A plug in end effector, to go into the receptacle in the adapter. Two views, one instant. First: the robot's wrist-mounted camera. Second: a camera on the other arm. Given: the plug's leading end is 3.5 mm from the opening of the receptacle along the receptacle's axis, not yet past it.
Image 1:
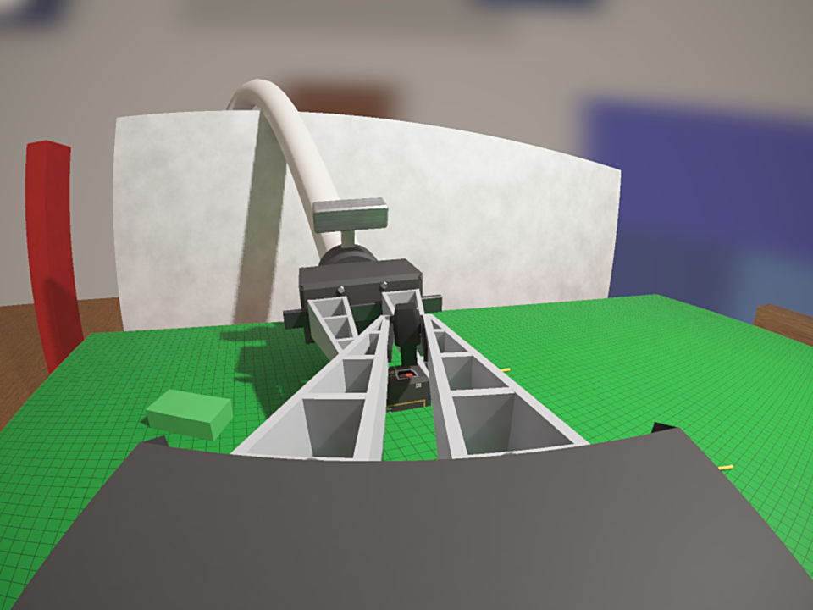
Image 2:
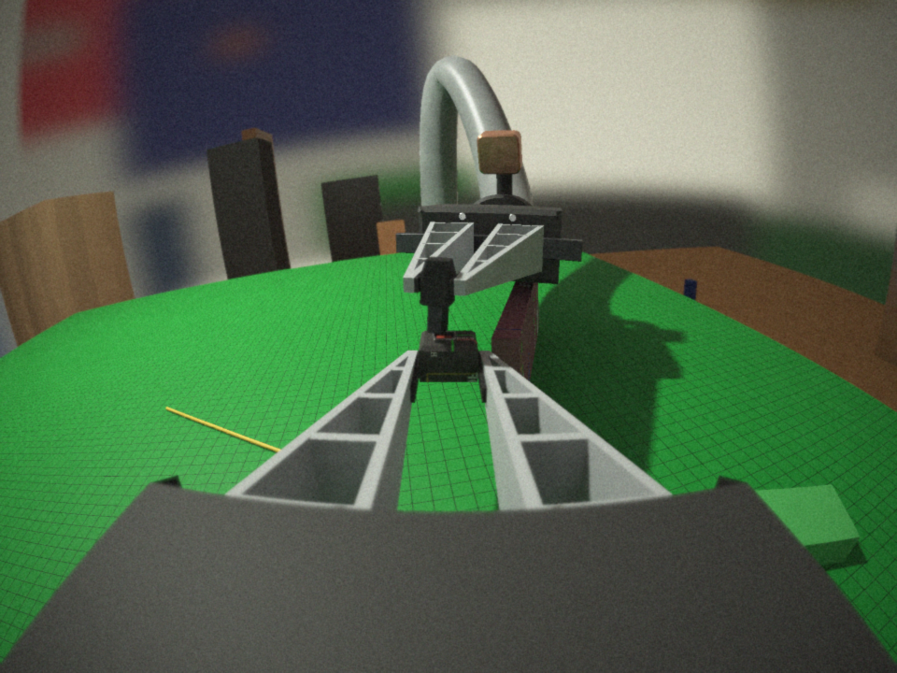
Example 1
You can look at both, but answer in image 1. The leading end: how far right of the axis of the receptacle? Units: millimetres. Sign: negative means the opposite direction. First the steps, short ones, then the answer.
Leading end at x=409, y=363, receptacle at x=406, y=373
Gap along the axis ≈ 3.5 mm
Pushed straight in, it lands at x=409, y=369
Its miss has a component of 4.0 px right
Scale that way ≈ 2.01 px/mm
Offset = 4.0 / 2.01 = 2.0 mm
Final answer: 2.0
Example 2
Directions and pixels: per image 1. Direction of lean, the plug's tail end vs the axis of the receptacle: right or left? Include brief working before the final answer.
Leading end at x=409, y=363
30 mm back along its center line: x=405, y=306
If it were straight, that would be at x=407, y=305
The difference has a component of 2.2 px left
At about 2.12 px/mm, that's 2.2 / 2.12 = 1.0 mm
Its tail end leans asin(1.0 / 30) = 2° that way, so its leading end points right
Final answer: left
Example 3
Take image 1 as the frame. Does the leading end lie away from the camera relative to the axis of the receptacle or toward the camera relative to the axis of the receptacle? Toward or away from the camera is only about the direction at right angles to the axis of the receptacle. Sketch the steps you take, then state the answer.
Image 1: leading end at x=409, y=363, receptacle at x=406, y=373
Image 2: leading end at x=436, y=330, receptacle at x=444, y=335
Let g be the gap along the axis, d the offset away from image 1's camera, and s the offset to the right in image 1
s ≈ 2.0 mm
In image 1 it looks 5.2 mm out along the axis: 0.9 g + 0.44 d = 5.2
In image 2 it looks 1.8 mm out along the axis: 0.93 g - 0.35 d + 0.09 s = 1.8
Solving: g = 3.5 mm, d = 4.7 mm
Final answer: away
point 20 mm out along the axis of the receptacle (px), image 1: x=404, y=336
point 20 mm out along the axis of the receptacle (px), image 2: x=443, y=290
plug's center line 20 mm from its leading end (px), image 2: x=438, y=284
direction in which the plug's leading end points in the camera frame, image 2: [-0.04, 0.94, 0.34]
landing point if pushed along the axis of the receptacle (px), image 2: x=436, y=338
